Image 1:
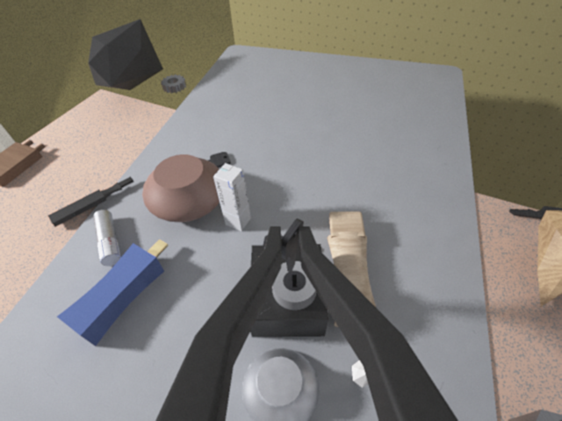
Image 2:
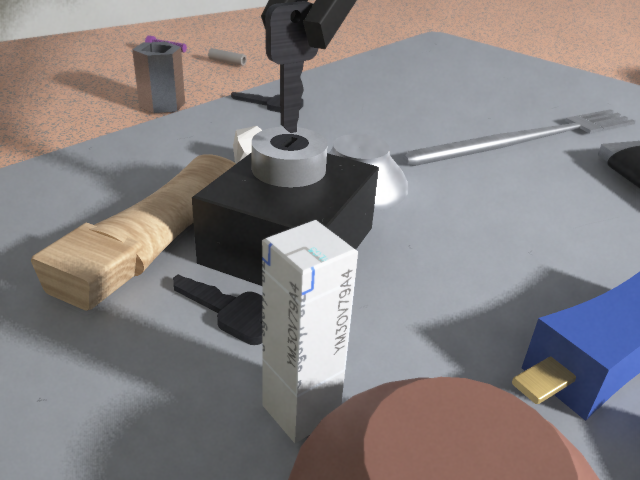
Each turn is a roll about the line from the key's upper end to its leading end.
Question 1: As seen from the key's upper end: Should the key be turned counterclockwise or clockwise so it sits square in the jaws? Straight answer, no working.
counterclockwise
